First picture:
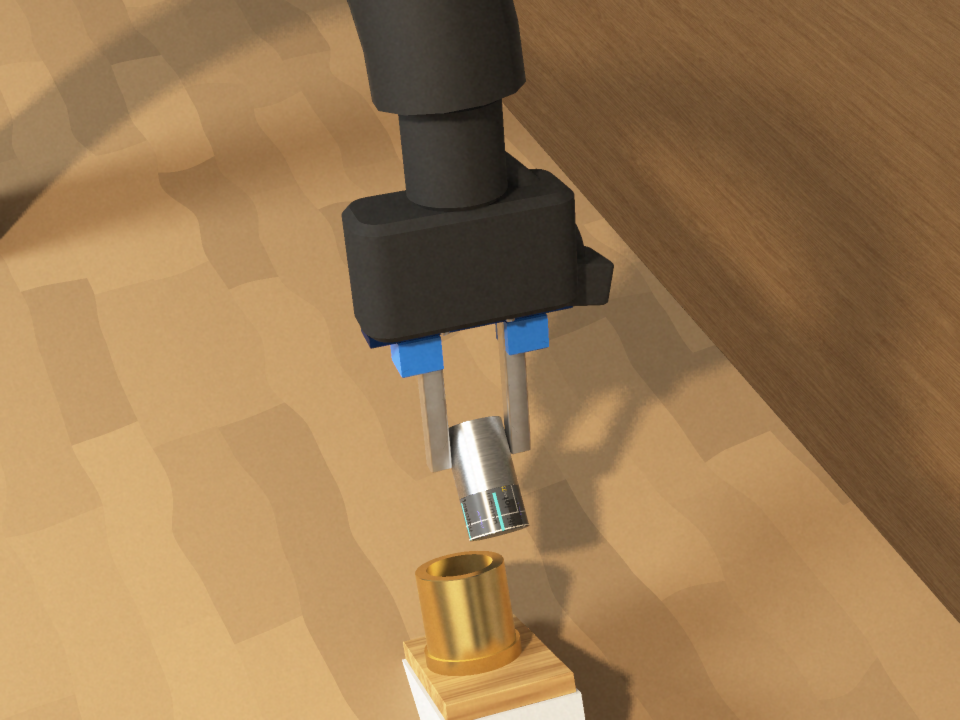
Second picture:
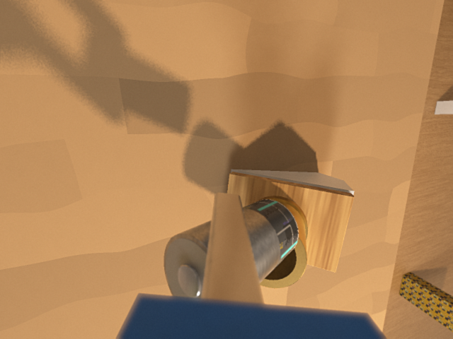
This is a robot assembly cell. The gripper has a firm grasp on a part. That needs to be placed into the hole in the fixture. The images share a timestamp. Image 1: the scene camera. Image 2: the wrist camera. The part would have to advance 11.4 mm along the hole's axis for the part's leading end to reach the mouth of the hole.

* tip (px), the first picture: (499, 534)
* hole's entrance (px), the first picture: (459, 565)
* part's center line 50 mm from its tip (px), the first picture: (476, 443)
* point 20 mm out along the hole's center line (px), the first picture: (453, 529)
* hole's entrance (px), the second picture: (267, 254)
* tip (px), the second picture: (270, 227)
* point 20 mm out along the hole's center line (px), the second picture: (262, 273)
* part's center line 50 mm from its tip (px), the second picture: (211, 265)
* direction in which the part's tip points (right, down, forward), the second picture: [0.63, -0.09, 0.77]
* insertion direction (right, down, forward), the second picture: [0.33, -0.15, 0.93]
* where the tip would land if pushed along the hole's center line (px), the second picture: (272, 219)
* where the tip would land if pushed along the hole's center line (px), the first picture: (503, 554)

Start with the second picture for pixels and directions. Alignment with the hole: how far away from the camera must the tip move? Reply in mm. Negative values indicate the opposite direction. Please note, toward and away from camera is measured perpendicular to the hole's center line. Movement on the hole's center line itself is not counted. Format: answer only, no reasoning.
24.5

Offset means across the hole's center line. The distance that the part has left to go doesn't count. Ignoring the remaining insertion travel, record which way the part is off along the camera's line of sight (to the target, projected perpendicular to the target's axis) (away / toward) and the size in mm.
Toward, 24.5 mm

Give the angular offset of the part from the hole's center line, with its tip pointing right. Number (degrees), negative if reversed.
20

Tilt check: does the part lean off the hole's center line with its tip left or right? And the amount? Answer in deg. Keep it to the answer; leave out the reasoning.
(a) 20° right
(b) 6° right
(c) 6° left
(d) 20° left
a

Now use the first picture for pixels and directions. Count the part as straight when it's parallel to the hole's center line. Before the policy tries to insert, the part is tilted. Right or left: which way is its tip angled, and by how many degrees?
Right, 5 degrees
